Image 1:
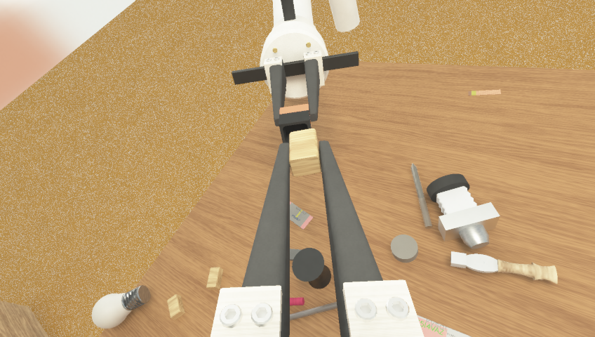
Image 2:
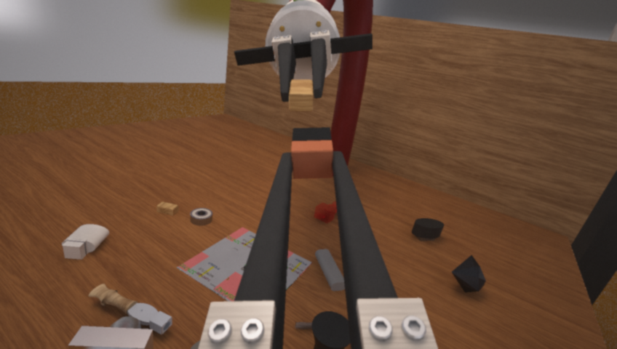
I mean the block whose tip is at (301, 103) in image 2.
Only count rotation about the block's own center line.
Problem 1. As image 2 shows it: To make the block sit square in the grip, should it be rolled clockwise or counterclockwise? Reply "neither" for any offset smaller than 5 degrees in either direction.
Counterclockwise
